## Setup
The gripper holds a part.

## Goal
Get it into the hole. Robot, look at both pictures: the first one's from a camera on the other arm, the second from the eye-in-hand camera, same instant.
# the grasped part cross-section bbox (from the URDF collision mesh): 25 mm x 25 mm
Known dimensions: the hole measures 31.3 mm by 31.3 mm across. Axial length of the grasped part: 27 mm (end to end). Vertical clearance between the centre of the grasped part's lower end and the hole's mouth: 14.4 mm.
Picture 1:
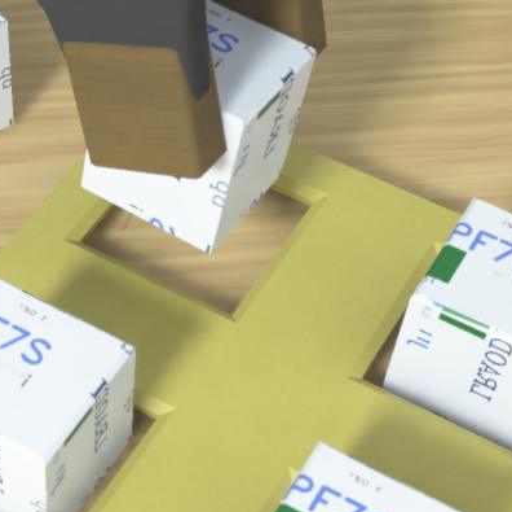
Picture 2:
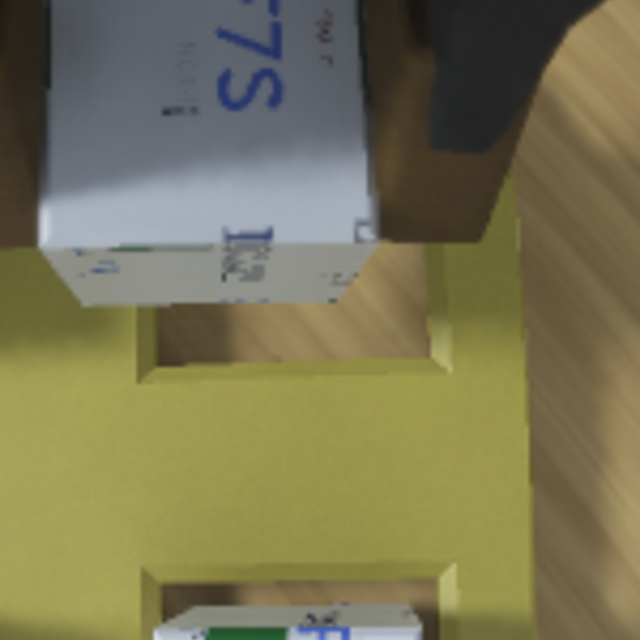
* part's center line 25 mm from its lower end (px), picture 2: x=206, y=93
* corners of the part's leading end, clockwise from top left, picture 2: x=92, y=82, x=319, y=78, x=327, y=296, x=92, y=299
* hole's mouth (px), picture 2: x=287, y=224
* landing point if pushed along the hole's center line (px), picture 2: x=226, y=224
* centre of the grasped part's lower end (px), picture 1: x=181, y=184
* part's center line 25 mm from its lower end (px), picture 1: x=209, y=63
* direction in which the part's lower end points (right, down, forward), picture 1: [-0.11, 0.65, 0.76]
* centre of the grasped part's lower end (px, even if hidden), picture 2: x=208, y=184
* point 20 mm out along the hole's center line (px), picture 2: x=272, y=164

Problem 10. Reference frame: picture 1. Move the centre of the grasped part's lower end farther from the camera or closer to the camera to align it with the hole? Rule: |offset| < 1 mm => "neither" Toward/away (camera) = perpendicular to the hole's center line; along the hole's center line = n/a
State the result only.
farther
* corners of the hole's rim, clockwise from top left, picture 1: x=167, y=131, x=314, y=197, x=232, y=310, x=79, y=236
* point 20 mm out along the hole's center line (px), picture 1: x=206, y=136

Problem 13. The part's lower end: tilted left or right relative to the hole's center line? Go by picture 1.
left
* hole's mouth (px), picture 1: x=198, y=216
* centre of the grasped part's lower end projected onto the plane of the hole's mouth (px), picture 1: x=177, y=240

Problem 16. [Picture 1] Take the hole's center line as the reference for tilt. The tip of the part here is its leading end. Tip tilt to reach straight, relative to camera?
5.9° away from the camera.

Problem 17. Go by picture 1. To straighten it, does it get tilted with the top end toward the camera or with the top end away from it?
Top toward
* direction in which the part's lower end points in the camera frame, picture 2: [0.03, -0.05, 1.00]

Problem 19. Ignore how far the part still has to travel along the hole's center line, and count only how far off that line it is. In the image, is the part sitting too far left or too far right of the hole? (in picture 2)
Left
